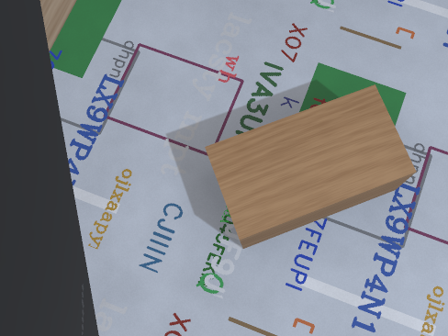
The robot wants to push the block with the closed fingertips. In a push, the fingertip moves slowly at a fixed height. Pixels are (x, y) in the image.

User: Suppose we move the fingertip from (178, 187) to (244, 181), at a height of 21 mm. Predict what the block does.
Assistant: It slides along with almost no turn.
